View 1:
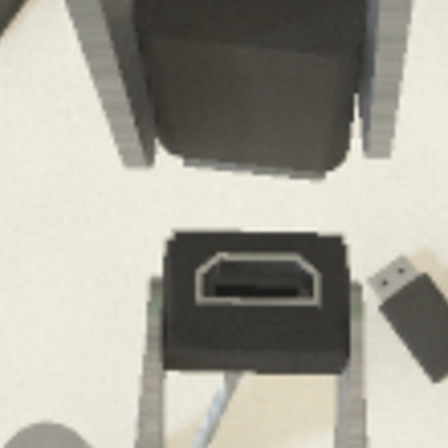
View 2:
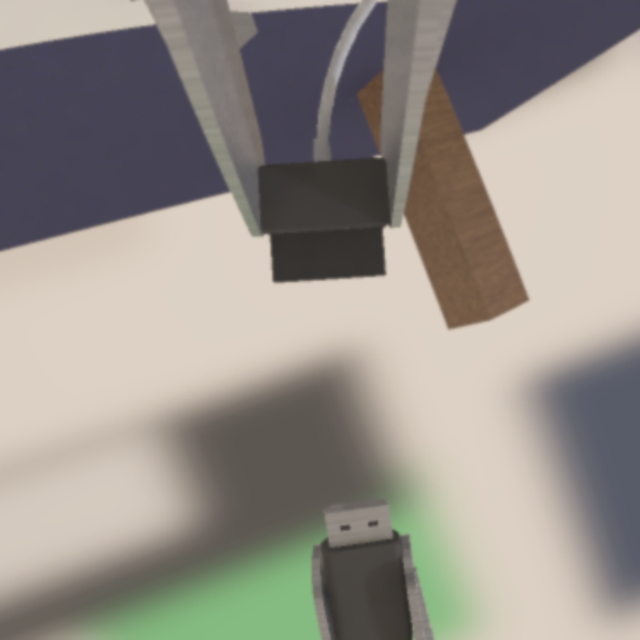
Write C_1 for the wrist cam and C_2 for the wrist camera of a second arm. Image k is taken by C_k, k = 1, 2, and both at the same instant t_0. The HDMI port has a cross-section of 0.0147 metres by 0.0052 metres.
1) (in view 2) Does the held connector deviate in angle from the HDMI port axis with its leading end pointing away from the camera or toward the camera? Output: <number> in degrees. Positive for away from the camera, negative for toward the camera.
0

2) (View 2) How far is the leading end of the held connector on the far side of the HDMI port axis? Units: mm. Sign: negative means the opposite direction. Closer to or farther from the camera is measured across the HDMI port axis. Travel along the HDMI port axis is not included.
-0.1

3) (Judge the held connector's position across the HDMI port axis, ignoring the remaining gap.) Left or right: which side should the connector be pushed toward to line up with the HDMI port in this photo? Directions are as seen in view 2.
left

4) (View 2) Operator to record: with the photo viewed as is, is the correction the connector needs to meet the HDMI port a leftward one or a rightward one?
Leftward

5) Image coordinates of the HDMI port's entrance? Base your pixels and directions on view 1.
(258, 279)

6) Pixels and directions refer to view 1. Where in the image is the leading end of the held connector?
(256, 153)

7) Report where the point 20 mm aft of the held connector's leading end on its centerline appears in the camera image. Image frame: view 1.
(253, 77)

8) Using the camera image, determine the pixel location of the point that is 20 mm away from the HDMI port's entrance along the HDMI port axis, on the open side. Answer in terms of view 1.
(263, 238)

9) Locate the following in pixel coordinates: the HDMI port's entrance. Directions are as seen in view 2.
(330, 279)

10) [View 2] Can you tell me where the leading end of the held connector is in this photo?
(355, 505)

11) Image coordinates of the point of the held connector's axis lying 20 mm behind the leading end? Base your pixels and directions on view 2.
(366, 580)

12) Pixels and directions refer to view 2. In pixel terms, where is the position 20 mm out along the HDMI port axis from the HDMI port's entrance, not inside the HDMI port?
(337, 372)

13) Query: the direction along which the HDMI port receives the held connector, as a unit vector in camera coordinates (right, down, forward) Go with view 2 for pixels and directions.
[-0.07, -0.99, 0.12]

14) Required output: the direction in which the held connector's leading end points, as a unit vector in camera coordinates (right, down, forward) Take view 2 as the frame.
[-0.11, -0.99, 0.12]

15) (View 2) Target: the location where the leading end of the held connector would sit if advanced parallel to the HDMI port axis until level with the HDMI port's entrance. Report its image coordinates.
(338, 278)

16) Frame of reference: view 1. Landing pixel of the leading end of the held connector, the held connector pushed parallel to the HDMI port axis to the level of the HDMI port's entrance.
(245, 280)
